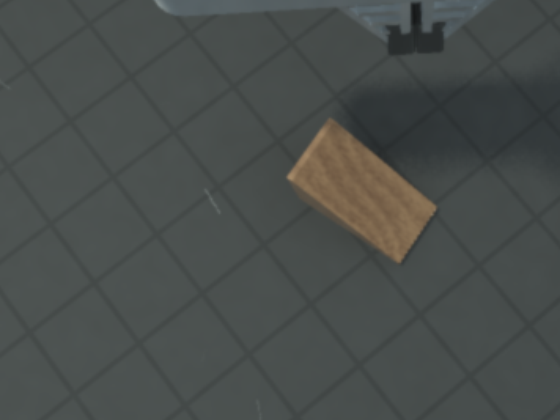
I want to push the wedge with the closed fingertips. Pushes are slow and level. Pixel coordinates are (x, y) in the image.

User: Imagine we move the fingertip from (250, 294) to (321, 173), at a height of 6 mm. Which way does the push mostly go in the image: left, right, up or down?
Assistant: up

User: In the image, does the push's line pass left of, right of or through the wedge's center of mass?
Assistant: Left of it

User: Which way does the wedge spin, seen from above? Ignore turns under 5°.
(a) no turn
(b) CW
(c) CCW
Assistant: b
